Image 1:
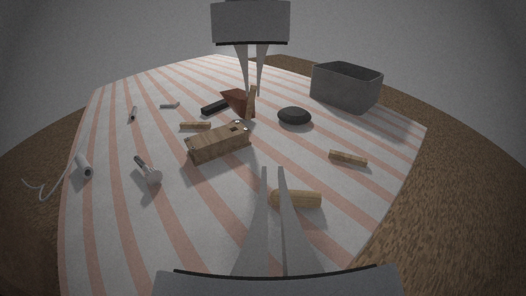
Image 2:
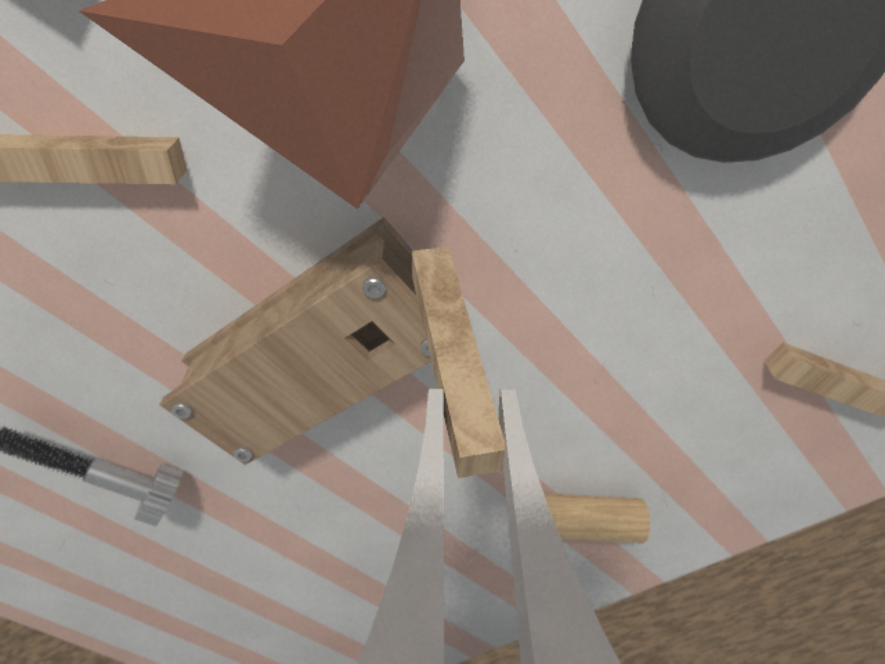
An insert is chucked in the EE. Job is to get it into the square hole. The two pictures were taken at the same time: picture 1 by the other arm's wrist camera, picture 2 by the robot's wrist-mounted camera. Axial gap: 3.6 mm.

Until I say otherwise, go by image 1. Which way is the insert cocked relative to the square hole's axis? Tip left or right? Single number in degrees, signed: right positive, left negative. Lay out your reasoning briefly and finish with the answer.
Tip at (247, 117)
50 mm back along its center line: (252, 92)
If it were straight, that would be at (246, 88)
The difference has a component of 5.2 px right
At about 0.68 px/mm, that's 5.2 / 0.68 = 7.6 mm
Its rear end leans asin(7.6 / 50) = 9° that way, so its tip points left
Answer: -9
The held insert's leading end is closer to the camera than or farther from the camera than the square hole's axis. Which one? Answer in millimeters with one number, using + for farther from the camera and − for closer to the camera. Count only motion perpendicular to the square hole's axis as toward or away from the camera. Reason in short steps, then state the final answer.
Image 1: tip at (247, 117), square hole at (233, 129)
Image 2: tip at (430, 262), square hole at (370, 341)
Let g be the gap along the axis, d the offset away from image 1's camera, and s the offset to the right in image 1
s ≈ 23.0 mm
In image 1 it looks 16.2 mm out along the axis: 0.86 g + 0.51 d - 0.02 s = 16.2
In image 2 it looks -23.2 mm out along the axis: 0.64 g - 0.73 d - 0.26 s = -23.2
Solving: g = 3.5 mm, d = 26.7 mm
Answer: 26.7
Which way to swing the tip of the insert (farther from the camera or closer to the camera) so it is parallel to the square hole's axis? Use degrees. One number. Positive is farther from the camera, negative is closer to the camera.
-16
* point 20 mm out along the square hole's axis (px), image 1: (232, 117)
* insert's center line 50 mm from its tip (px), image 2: (471, 424)
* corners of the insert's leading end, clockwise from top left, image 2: (411, 251), (448, 246), (447, 272), (412, 276)
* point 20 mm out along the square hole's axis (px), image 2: (363, 386)
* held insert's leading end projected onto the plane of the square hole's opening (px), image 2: (430, 255)
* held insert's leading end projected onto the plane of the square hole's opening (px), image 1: (248, 119)
